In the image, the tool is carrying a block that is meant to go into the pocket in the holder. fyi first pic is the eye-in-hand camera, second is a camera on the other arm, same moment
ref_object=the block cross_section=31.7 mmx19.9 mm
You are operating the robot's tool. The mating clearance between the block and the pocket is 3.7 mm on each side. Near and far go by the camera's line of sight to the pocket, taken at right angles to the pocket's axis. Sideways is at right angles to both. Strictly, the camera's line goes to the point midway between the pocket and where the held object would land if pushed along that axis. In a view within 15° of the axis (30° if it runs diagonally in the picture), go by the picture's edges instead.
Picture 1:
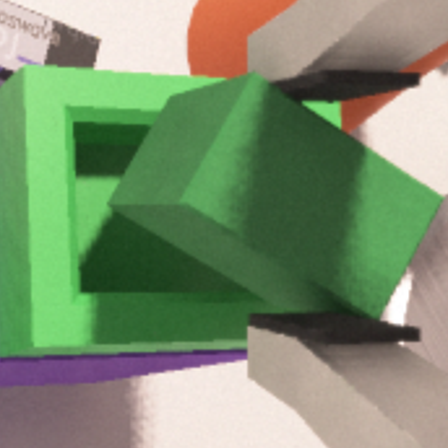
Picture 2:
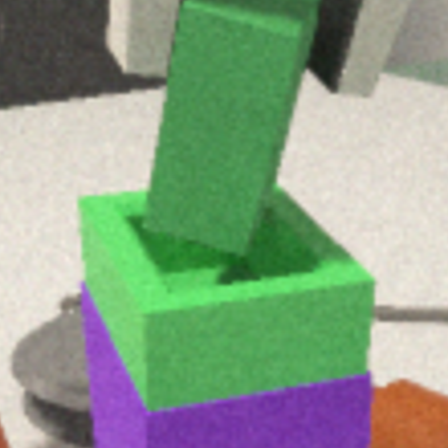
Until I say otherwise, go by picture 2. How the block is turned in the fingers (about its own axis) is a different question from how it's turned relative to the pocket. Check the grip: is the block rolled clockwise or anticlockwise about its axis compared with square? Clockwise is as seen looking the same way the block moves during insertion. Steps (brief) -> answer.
Across its leading end, its midline runs from (165, 197) to (256, 224)
Square in the fingers, that would run from (166, 208) to (254, 212)
So it's rolled about 31° clockwise
=> clockwise
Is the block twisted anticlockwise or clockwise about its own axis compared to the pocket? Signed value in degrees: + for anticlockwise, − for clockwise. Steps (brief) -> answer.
Across its leading end, its midline runs from (165, 197) to (256, 224)
Matched to the pocket, that would run from (166, 208) to (254, 213)
So it's rolled about 30° clockwise
=> -30
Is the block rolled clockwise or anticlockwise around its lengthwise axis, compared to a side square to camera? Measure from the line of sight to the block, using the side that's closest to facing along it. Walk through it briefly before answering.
Across its leading end, its midline runs from (165, 197) to (256, 224)
Square to the camera, that would run from (164, 199) to (257, 221)
So it's rolled about 7° clockwise
=> clockwise
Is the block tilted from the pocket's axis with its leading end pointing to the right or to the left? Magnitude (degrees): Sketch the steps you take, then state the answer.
Leading end at (211, 210)
30 mm back along its center line: (244, 60)
If it were straight, that would be at (210, 53)
The difference has a component of 33.7 px to the right
At about 5.56 px/mm, that's 33.7 / 5.56 = 6.1 mm
Its rear end leans asin(6.1 / 30) = 12° that way, so its leading end points to the left
=> 12° left
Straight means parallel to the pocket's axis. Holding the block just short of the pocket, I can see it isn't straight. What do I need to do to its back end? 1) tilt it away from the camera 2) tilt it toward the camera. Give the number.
1
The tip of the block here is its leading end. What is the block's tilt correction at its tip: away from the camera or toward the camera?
The tip needs 3° toward the camera.
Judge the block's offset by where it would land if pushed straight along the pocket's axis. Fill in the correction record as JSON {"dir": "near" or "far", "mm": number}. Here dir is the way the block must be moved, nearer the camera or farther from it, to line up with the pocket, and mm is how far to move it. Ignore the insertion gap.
{"dir": "near", "mm": 2.2}
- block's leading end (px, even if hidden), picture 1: (221, 201)
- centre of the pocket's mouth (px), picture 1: (197, 206)
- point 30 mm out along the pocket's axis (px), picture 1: (281, 169)
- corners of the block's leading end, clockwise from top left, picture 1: (170, 101), (325, 200), (270, 299), (110, 203)
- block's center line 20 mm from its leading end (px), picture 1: (263, 201)
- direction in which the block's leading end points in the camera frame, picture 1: [-0.36, 0.00, 0.93]
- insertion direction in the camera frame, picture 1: [-0.46, 0.17, 0.87]
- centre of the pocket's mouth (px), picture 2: (215, 235)
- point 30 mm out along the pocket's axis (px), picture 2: (214, 80)
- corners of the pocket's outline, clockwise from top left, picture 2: (123, 206), (247, 192), (317, 266), (176, 286)
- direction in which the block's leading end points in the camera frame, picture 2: [-0.22, 0.79, 0.58]
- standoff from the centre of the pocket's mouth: 4.2 mm
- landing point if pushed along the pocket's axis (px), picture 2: (211, 230)
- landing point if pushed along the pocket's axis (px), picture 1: (210, 206)
